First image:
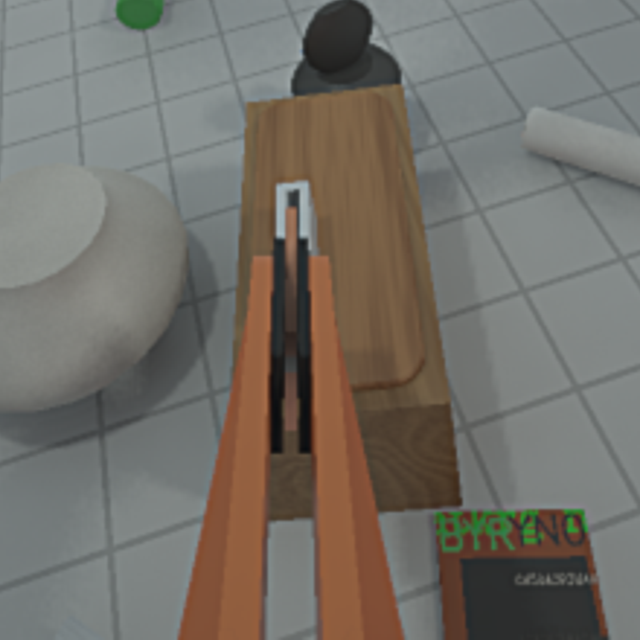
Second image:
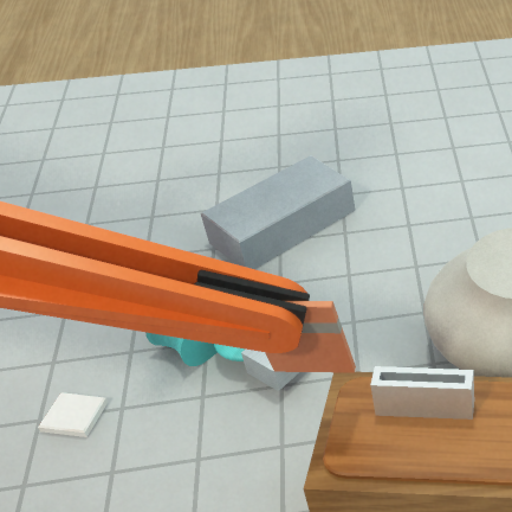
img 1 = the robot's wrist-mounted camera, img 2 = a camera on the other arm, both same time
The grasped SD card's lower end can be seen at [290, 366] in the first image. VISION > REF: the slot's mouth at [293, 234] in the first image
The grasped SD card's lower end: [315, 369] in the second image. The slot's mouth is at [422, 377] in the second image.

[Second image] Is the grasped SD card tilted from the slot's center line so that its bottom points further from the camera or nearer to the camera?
further
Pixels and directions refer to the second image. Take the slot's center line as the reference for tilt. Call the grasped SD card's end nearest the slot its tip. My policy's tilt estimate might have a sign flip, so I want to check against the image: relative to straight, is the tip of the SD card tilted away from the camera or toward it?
The tip is tilted away from the camera.
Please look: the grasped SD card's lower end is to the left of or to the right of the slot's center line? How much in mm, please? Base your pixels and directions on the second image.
left, 30.2 mm
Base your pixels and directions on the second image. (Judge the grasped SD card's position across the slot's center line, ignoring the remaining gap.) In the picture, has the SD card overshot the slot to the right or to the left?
It has overshot to the left.
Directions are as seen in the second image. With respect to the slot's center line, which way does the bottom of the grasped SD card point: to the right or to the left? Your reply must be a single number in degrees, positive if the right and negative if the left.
5.2
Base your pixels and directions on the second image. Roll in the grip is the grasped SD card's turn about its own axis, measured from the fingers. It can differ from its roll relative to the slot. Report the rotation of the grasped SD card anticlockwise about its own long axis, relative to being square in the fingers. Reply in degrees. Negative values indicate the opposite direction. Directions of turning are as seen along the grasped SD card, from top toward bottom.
0.0
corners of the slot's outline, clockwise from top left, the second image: [380, 371], [465, 375], [464, 383], [378, 380]
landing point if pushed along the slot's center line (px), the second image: [315, 372]
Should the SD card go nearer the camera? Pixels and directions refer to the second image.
Yes
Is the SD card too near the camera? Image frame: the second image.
No
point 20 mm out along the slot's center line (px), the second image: [417, 329]
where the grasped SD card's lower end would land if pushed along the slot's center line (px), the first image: [292, 370]
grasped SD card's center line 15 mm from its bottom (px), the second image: [302, 340]
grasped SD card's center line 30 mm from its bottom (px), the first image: [290, 272]
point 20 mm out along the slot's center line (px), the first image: [277, 172]
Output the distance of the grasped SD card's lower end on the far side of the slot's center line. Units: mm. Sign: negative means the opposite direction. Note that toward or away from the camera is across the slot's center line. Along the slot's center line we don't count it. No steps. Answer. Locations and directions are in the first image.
-30.7
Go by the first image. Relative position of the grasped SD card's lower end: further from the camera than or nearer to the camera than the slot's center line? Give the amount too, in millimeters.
nearer, 30.7 mm
